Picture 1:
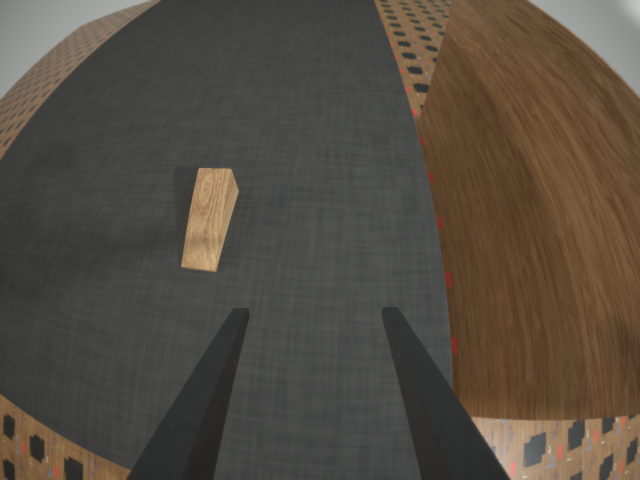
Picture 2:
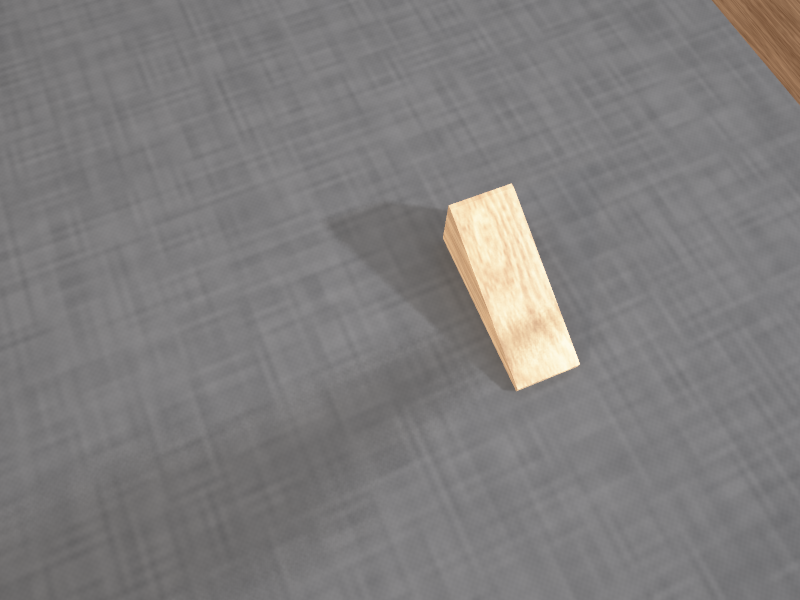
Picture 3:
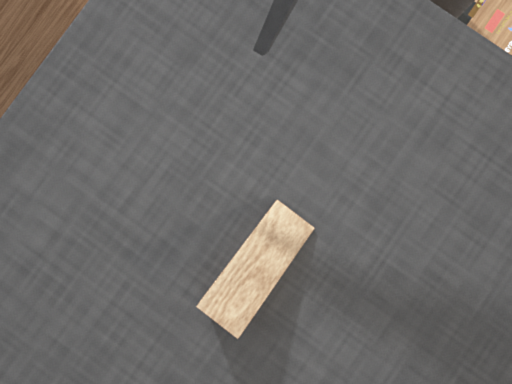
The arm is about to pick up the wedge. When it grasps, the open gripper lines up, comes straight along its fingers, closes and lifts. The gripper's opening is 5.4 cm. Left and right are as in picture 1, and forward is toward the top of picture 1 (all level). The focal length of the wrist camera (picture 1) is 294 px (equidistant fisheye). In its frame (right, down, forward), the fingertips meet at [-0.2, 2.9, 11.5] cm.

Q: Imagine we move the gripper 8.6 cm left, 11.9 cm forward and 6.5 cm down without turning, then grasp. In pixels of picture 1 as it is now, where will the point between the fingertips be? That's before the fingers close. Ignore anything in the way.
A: [213, 185]

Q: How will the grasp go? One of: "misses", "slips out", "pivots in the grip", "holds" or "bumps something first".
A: holds
